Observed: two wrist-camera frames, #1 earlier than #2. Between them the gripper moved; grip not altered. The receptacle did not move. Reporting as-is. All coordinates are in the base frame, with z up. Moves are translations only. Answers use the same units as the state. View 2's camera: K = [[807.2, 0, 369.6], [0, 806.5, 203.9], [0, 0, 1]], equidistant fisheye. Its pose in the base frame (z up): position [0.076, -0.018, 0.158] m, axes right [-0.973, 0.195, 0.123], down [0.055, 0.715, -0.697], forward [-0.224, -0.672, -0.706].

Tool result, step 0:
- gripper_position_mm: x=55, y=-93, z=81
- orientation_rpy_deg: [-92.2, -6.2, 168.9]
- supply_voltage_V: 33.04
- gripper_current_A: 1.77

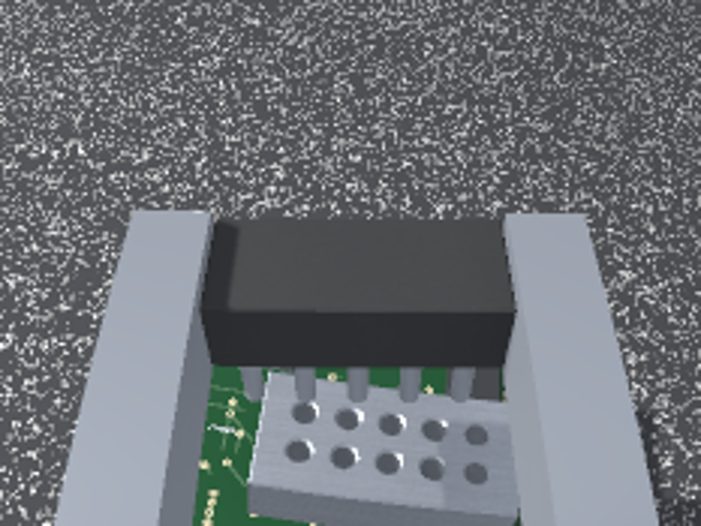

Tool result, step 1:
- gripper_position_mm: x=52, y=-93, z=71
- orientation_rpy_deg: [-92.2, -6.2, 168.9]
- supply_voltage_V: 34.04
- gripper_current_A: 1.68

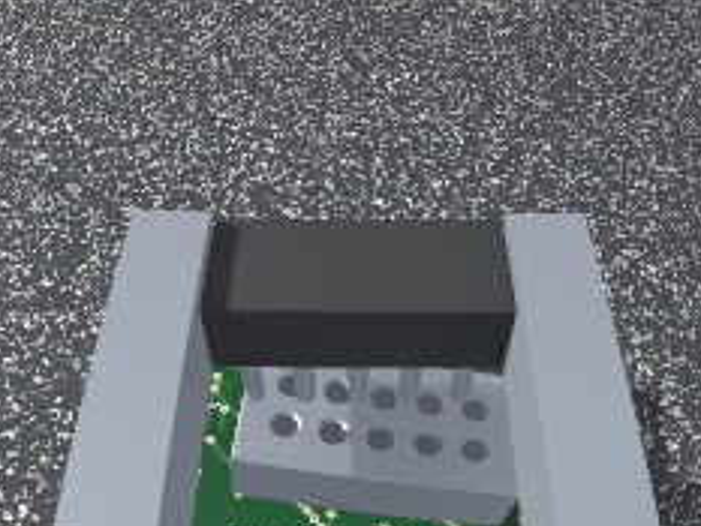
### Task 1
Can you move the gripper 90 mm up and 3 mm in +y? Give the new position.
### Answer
x=52, y=-90, z=161
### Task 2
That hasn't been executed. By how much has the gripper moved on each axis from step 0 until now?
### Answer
x=-3, y=0, z=-10
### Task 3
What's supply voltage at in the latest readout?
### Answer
34.04 V
